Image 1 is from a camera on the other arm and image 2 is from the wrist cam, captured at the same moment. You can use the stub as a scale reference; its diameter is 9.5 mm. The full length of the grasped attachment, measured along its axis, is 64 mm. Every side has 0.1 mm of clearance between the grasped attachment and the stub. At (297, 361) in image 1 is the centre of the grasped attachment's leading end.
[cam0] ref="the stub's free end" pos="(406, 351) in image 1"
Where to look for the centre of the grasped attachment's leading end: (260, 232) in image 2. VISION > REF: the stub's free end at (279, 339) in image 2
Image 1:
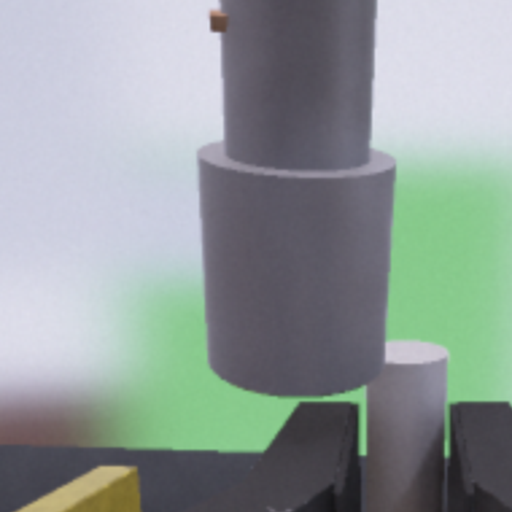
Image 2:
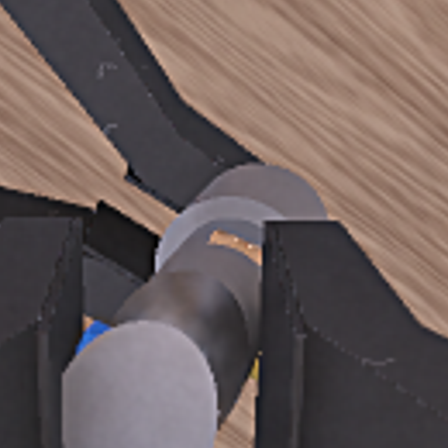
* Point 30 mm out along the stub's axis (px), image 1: (411, 60)
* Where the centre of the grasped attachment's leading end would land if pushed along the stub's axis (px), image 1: (297, 379)
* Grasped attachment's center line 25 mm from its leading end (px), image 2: (223, 287)
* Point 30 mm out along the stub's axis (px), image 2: (272, 434)
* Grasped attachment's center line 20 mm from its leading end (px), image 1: (298, 157)
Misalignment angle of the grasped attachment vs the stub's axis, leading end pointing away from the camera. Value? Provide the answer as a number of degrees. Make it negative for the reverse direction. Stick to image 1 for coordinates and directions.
6
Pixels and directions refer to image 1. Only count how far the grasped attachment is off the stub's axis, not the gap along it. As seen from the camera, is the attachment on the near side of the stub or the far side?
near
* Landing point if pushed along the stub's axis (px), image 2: (261, 228)
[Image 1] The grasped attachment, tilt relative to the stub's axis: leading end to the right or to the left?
Left
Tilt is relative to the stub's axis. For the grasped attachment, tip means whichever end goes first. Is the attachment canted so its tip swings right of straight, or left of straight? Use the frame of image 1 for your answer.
Left
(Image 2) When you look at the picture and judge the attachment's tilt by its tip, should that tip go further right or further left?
The tip should go further left.
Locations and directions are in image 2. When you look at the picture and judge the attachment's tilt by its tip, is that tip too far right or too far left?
The tip is too far right.
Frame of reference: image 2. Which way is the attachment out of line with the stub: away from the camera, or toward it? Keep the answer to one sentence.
It is out of line toward the camera.
